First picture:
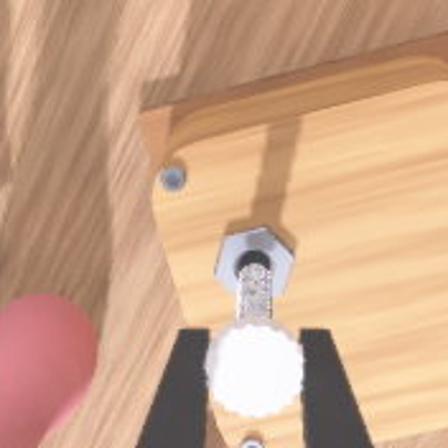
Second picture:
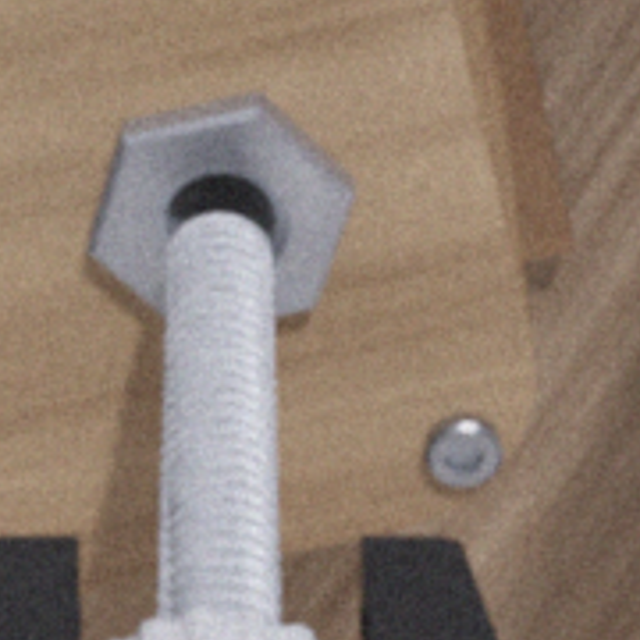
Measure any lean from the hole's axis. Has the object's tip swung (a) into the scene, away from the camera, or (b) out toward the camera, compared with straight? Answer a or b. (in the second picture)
b
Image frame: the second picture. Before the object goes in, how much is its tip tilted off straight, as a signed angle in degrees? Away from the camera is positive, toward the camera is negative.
-2°
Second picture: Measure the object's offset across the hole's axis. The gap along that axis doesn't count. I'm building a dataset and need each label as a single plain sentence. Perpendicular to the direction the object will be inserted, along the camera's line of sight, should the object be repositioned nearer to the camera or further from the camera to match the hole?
It should be repositioned further from the camera.
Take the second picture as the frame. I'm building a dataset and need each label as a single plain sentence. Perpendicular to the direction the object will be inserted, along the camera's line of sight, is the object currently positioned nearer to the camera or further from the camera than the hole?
It is positioned nearer to the camera.
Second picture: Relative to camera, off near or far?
Near
